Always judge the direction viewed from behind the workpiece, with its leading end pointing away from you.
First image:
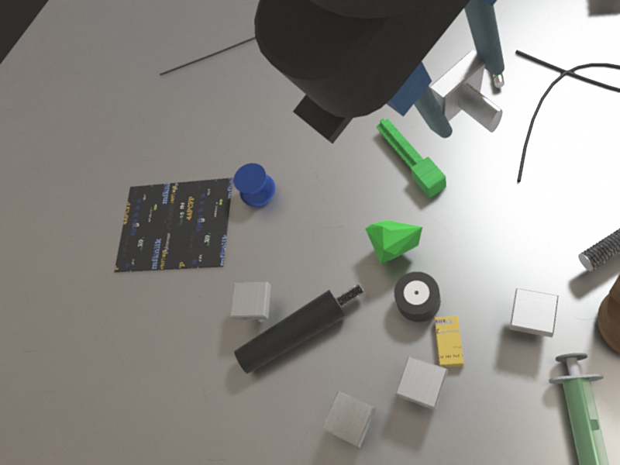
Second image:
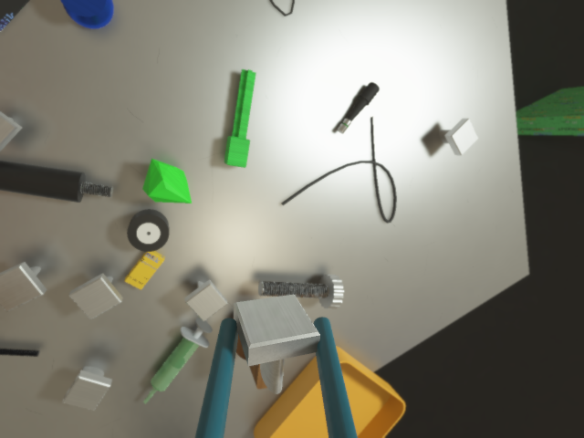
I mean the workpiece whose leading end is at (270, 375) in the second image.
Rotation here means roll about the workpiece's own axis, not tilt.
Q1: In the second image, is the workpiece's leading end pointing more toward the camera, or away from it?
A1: Away

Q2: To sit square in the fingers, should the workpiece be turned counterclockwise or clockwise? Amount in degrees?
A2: Clockwise, 17°

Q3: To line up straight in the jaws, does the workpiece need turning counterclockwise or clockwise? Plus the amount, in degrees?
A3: Clockwise, 17°
